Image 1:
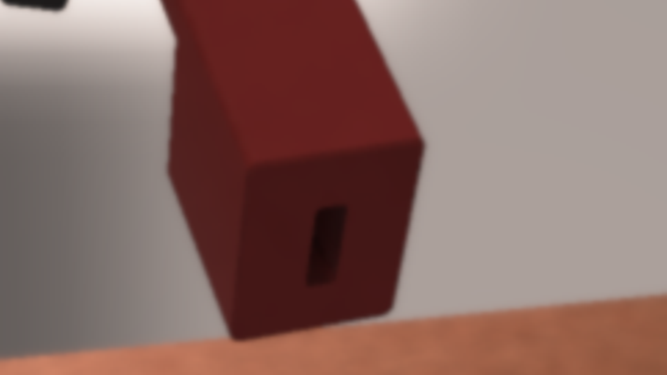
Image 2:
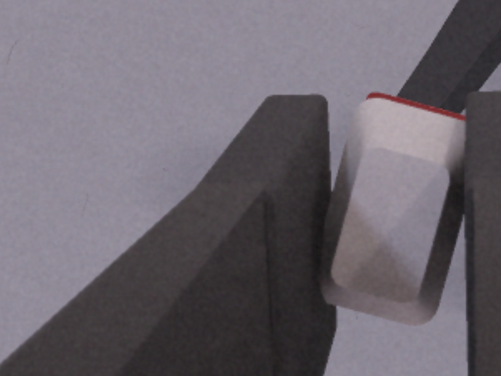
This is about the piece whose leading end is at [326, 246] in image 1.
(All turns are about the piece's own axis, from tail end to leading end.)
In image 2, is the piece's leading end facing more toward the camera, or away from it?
Away
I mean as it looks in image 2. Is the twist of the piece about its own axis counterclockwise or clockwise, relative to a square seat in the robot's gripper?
Clockwise
